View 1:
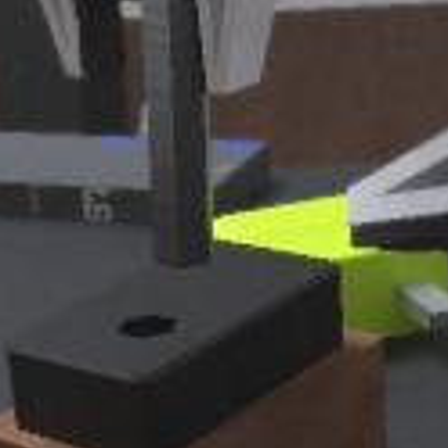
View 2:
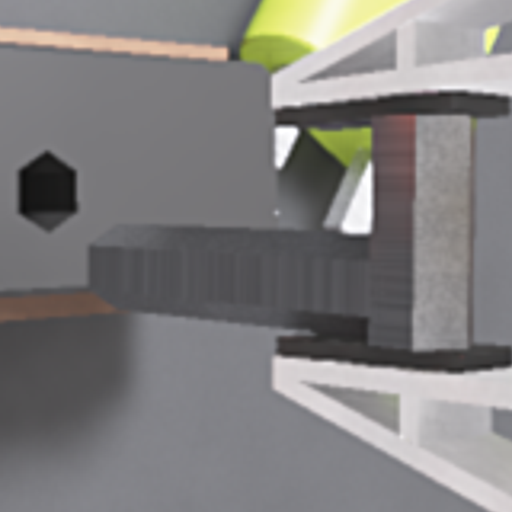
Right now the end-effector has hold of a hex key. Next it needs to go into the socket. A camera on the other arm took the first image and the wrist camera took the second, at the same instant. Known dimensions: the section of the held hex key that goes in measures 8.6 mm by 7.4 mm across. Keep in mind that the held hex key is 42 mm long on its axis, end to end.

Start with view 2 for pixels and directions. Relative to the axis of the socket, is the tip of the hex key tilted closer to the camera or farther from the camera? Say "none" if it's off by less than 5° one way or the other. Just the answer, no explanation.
none
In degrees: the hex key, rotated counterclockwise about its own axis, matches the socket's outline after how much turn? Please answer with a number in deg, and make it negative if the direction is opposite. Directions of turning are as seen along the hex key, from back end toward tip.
1
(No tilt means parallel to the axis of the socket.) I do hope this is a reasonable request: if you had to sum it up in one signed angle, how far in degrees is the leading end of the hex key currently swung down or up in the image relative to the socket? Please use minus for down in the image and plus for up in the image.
+2°
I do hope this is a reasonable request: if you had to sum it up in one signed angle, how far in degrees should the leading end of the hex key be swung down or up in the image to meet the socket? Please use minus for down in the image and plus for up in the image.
-2°
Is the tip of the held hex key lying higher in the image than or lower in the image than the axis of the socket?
lower
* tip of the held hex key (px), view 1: (184, 258)
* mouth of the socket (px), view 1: (147, 326)
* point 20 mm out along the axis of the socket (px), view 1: (134, 190)
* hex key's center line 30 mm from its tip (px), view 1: (175, 36)
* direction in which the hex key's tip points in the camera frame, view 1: [0.03, 0.92, 0.39]
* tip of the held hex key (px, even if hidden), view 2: (114, 266)
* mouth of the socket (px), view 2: (47, 191)
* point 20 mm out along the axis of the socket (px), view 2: (168, 186)
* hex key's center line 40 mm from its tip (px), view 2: (442, 291)
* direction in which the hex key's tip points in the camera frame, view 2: [-0.65, 0.00, 0.76]
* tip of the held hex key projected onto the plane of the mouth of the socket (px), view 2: (48, 264)
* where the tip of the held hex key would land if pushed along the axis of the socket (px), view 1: (190, 336)
